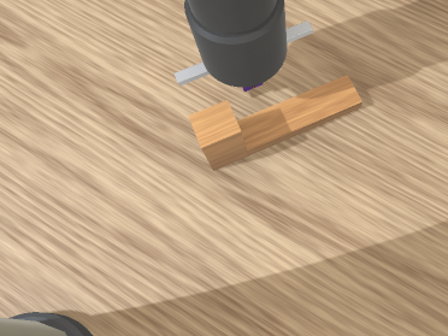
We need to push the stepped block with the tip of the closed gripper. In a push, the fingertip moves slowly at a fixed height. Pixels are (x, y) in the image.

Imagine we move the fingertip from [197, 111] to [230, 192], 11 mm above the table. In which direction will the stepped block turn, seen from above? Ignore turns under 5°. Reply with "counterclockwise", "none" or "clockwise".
counterclockwise
